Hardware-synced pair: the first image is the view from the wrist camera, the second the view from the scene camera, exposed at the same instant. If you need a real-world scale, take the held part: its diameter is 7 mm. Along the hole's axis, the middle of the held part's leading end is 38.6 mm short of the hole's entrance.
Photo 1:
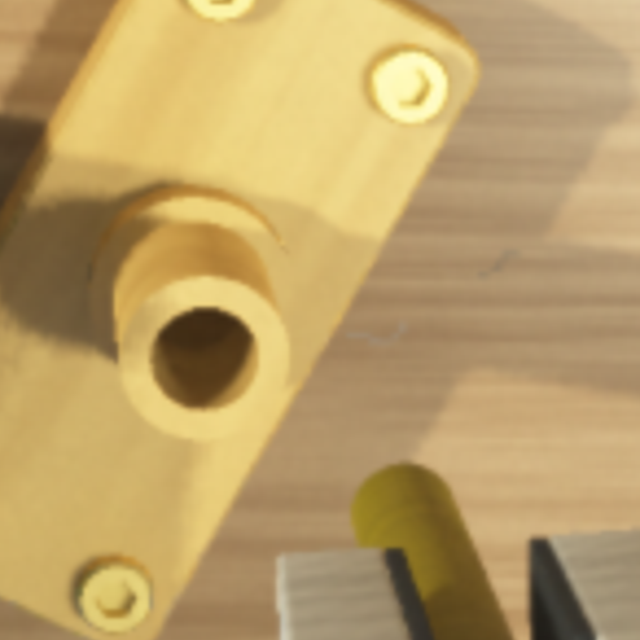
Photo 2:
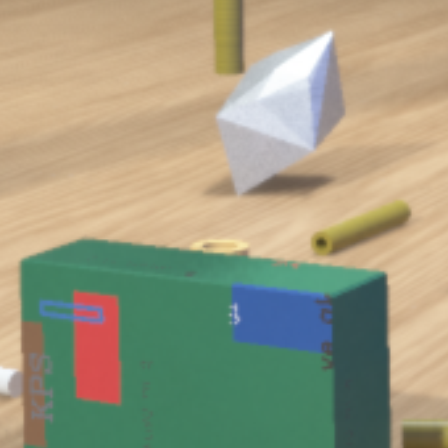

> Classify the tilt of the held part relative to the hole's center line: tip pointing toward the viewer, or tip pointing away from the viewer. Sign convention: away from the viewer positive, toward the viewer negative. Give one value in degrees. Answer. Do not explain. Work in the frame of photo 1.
0
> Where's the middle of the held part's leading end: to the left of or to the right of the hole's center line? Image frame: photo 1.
Right
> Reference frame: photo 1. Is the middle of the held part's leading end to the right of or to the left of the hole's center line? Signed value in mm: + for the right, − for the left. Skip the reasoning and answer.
+10.8
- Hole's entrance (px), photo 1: (204, 358)
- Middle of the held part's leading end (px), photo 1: (403, 513)
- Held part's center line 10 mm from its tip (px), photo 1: (424, 569)
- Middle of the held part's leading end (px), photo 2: (229, 72)
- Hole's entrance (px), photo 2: (220, 245)
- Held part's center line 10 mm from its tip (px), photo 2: (228, 30)
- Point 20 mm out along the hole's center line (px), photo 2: (218, 159)
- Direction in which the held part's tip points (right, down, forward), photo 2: [0.02, 1.00, 0.02]
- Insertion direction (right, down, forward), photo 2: [0.02, 1.00, 0.02]
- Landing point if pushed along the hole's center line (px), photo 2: (233, 236)
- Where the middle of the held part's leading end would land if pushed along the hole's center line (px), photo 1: (341, 342)
